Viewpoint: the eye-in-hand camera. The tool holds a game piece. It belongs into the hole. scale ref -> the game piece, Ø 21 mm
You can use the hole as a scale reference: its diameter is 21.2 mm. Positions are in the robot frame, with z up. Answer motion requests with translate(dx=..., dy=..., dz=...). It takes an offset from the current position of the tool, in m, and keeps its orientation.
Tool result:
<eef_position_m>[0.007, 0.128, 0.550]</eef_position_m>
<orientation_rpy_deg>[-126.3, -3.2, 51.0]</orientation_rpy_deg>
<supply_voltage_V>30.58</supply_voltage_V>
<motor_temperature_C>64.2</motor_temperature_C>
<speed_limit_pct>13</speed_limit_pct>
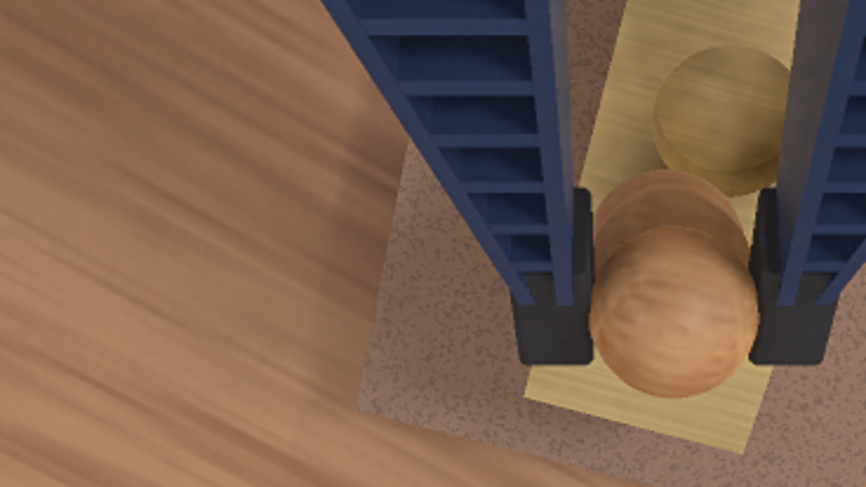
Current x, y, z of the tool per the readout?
[0.007, 0.128, 0.550]
